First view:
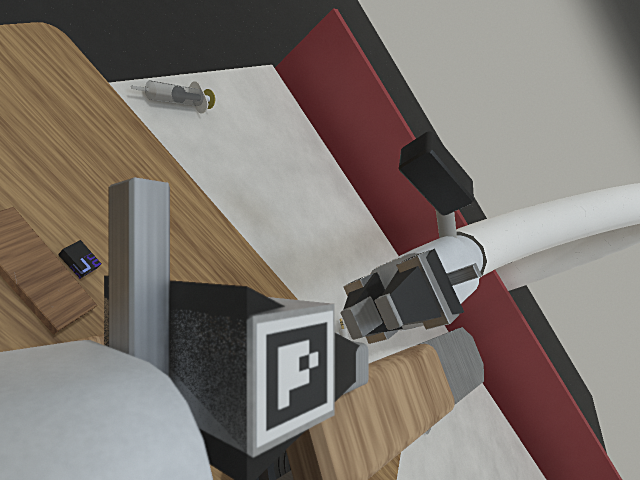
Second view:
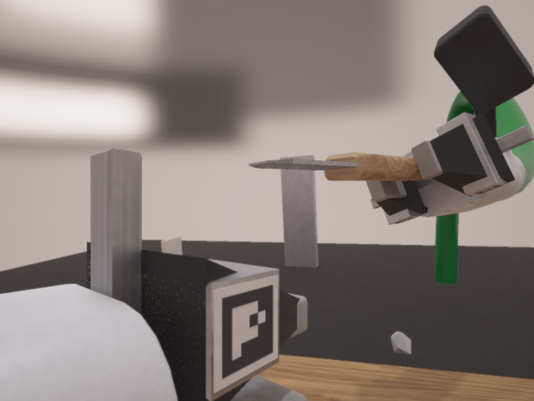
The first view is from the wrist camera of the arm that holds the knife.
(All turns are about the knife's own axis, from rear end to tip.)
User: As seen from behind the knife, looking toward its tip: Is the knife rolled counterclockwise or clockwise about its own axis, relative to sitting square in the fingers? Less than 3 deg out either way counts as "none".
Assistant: counterclockwise

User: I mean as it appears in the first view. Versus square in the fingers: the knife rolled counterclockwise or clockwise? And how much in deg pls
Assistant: counterclockwise, 22 deg

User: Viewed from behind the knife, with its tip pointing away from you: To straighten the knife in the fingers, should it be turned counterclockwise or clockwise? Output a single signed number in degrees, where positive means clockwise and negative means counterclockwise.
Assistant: +22

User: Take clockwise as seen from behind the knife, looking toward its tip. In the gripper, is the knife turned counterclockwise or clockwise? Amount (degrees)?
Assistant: counterclockwise, 22 deg
